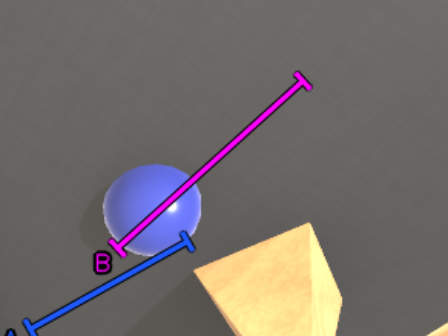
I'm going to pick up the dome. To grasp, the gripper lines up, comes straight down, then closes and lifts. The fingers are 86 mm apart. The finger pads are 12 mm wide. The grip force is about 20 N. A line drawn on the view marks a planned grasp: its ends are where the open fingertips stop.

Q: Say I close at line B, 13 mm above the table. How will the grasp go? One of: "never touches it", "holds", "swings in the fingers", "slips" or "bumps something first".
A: slips
